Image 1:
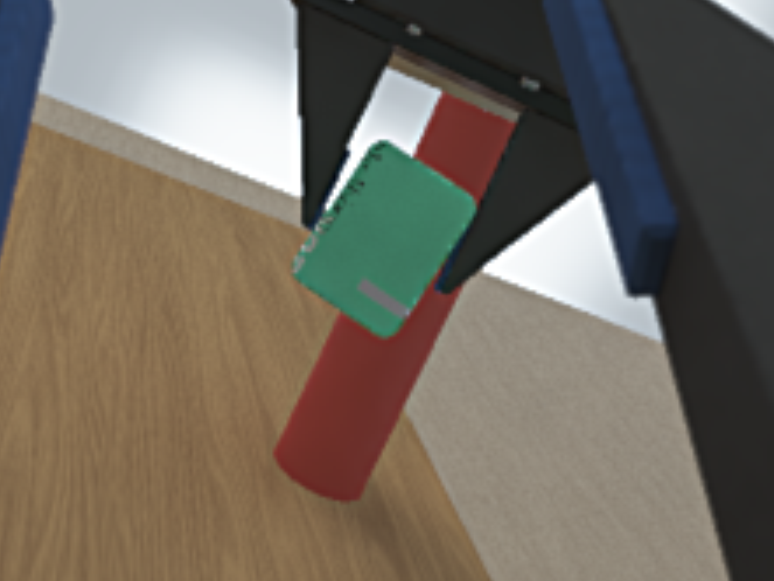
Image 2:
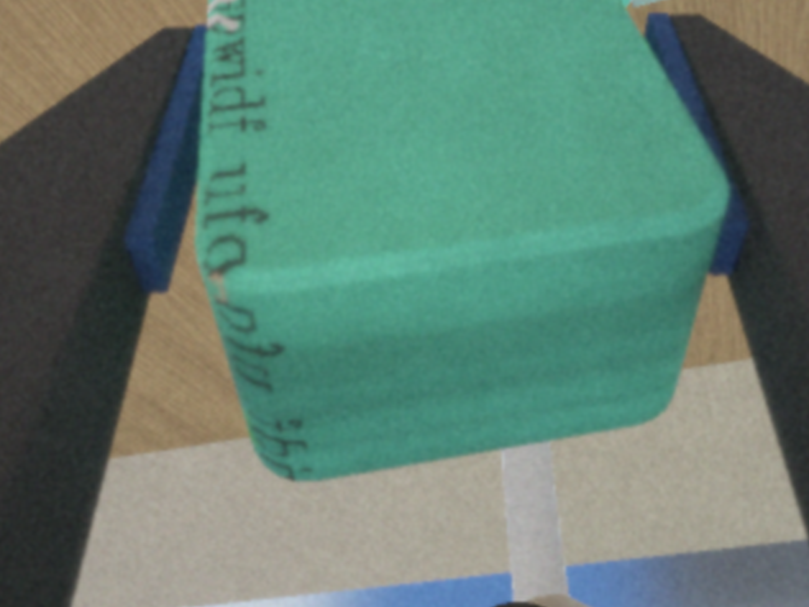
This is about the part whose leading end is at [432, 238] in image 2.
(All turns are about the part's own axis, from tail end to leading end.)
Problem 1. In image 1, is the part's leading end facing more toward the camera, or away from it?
toward
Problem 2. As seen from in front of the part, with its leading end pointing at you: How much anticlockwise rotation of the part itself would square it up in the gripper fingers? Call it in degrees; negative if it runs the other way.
8
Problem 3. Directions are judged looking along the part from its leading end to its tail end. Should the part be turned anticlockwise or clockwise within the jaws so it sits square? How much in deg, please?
anticlockwise, 8°
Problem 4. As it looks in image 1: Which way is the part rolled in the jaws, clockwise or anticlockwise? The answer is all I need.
clockwise
